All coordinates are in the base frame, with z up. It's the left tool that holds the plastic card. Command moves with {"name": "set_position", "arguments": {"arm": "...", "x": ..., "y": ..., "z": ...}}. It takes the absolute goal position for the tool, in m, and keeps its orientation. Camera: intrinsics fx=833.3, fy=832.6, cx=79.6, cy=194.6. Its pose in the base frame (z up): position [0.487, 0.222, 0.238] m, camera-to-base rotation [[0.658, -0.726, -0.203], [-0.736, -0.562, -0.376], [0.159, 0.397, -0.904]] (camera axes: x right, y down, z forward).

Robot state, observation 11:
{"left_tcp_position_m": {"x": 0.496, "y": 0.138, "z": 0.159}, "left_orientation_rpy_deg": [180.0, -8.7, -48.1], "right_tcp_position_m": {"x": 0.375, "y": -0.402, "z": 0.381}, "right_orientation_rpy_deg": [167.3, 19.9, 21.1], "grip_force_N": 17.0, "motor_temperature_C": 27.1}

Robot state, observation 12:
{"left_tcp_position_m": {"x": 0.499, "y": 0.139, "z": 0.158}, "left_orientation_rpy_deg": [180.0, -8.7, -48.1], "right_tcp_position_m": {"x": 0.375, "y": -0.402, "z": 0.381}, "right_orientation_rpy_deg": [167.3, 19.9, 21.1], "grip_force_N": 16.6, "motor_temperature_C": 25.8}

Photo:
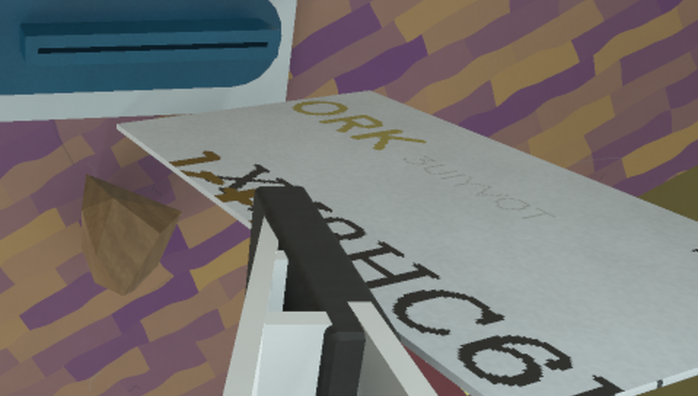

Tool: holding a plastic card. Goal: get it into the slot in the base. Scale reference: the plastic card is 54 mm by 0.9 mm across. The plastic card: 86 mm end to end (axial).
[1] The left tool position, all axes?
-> {"x": 0.499, "y": 0.139, "z": 0.158}

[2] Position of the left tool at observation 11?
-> {"x": 0.496, "y": 0.138, "z": 0.159}

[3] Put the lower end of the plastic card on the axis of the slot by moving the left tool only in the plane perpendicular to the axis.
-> {"name": "set_position", "arguments": {"arm": "left", "x": 0.495, "y": 0.145, "z": 0.158}}
